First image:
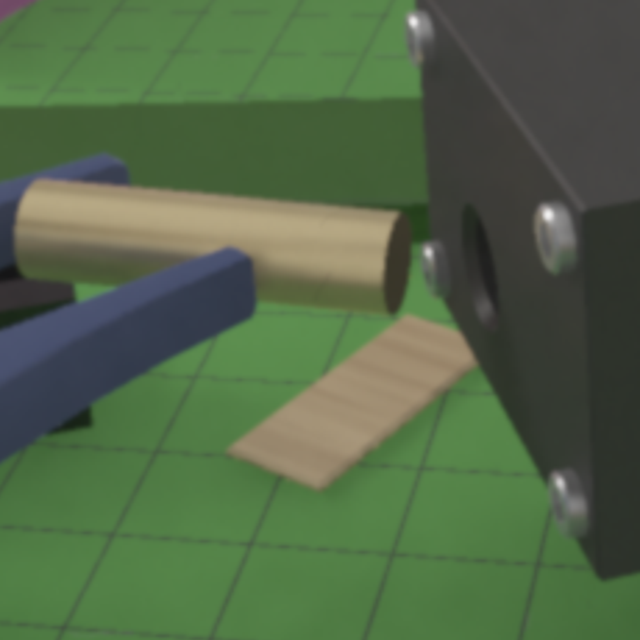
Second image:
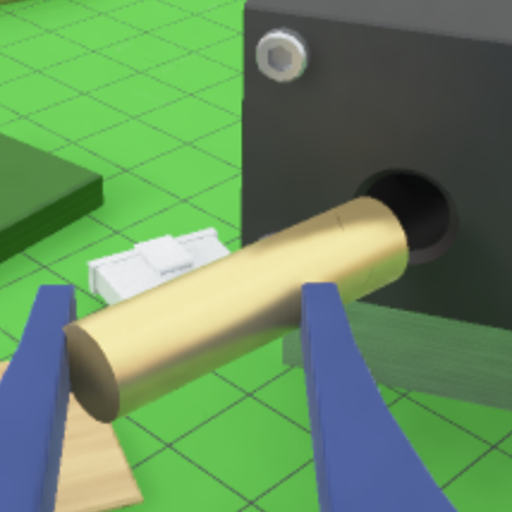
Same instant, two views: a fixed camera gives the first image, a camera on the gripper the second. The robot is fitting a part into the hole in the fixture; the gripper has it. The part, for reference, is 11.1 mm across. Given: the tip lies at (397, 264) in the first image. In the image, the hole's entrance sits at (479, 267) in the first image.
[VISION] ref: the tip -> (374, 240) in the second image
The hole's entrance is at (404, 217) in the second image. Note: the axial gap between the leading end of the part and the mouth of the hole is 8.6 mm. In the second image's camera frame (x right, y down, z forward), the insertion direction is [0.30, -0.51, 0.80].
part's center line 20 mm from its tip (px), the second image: (252, 297)
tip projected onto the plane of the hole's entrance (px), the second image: (389, 207)
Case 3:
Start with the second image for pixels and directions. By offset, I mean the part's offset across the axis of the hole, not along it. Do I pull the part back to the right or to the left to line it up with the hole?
right
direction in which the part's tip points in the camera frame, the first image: [0.96, 0.05, -0.26]
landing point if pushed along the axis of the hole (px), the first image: (473, 249)
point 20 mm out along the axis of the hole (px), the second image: (368, 300)
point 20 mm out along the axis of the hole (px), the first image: (300, 302)
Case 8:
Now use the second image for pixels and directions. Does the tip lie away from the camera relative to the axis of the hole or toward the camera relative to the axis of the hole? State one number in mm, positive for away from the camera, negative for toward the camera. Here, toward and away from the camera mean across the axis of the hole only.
-1
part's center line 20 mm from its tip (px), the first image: (224, 247)
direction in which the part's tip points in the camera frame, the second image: [0.75, -0.34, 0.57]
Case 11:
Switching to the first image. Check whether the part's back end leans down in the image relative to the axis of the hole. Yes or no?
no
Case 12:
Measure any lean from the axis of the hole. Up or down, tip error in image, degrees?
Down 16°
